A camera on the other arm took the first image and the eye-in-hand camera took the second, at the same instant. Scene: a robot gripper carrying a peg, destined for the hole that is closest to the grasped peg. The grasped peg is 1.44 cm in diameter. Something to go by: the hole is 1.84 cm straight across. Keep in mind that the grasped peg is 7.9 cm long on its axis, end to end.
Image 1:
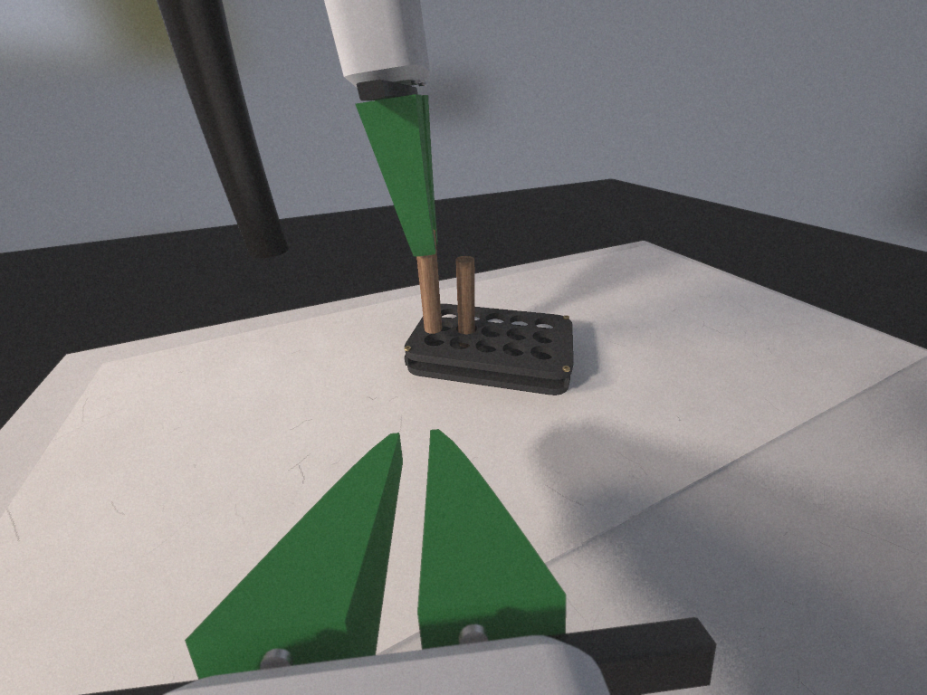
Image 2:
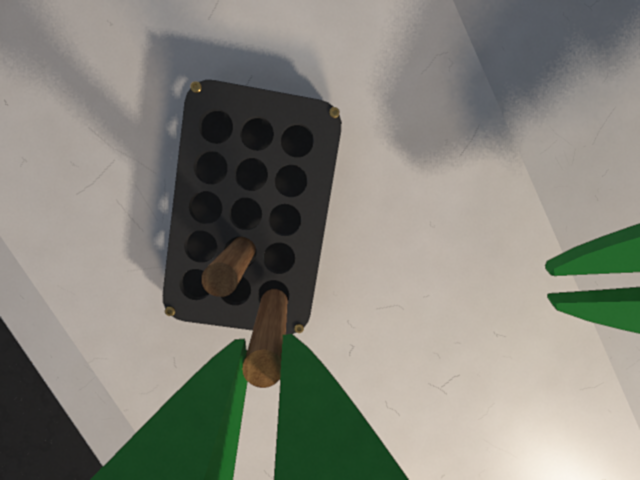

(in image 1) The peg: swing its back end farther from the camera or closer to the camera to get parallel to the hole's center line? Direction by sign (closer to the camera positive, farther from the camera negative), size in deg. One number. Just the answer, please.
0
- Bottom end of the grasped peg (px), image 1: [433, 328]
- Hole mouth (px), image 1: [434, 339]
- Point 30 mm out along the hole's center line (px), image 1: [432, 308]
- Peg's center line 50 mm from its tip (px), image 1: [428, 271]
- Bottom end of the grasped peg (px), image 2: [274, 302]
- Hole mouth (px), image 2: [273, 295]
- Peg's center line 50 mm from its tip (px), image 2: [268, 337]
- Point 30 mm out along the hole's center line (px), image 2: [270, 312]
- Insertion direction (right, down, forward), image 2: [-0.06, -0.14, 0.99]
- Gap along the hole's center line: 11.4 mm
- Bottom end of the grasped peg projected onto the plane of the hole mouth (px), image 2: [275, 296]
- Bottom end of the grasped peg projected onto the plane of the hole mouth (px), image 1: [434, 340]
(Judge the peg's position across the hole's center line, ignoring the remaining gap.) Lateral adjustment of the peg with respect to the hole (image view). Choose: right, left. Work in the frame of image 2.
Left
